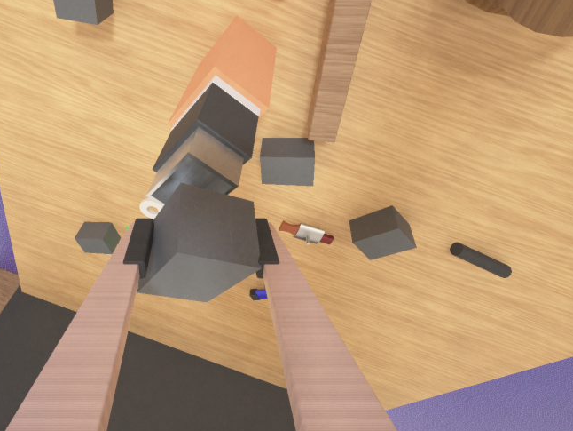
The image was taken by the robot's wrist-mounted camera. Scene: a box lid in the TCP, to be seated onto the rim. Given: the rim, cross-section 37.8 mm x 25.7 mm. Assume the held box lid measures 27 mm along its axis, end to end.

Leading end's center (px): (195,217)
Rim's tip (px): (189,191)
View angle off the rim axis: 49°
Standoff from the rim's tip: 8 mm
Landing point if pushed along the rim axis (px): (199,202)
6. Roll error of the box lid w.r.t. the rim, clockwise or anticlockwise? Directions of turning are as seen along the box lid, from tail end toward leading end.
Anticlockwise
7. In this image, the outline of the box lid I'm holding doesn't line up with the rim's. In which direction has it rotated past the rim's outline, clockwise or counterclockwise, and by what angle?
Counterclockwise, 8°.
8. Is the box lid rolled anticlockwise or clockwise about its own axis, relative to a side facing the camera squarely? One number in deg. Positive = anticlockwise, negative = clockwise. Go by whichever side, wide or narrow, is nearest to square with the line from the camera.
-24
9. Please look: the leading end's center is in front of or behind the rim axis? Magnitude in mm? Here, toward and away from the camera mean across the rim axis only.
Behind, 5 mm
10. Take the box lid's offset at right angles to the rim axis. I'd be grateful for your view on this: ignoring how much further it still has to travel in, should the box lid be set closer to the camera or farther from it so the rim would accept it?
closer
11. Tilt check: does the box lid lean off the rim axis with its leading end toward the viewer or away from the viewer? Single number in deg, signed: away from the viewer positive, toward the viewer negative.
-7
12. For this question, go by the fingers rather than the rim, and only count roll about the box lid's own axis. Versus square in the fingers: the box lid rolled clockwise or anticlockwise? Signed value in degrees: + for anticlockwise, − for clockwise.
-25
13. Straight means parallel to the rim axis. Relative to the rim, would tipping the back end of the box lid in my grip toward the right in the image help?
No
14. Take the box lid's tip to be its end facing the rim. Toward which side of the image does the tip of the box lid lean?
Left
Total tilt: 16°
